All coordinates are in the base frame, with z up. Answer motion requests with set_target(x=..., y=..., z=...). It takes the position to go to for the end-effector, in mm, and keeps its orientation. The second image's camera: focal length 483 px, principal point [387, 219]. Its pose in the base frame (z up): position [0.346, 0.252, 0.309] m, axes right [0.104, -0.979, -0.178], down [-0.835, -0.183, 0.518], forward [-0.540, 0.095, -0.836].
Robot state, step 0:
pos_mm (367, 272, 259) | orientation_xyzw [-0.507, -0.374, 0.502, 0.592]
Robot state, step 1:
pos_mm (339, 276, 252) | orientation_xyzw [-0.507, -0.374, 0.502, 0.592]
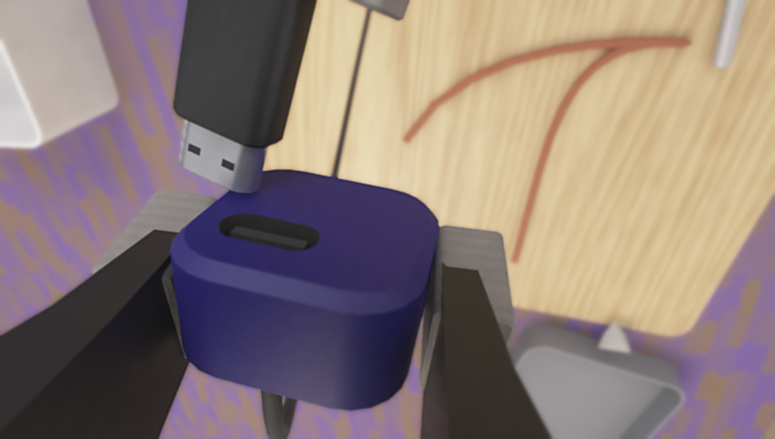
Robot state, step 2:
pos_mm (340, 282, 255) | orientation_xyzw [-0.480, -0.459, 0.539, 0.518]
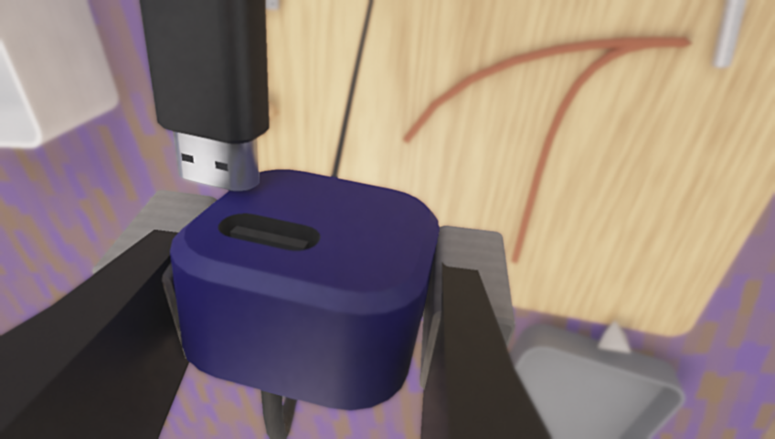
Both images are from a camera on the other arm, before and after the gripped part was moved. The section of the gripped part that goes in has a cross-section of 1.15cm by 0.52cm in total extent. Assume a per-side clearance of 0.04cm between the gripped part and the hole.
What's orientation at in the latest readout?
[-0.480, -0.459, 0.539, 0.518]
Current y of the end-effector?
282
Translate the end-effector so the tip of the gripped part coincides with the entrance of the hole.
set_target(x=340, y=271, z=264)
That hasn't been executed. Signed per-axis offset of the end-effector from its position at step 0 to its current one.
(-27, 10, -4)
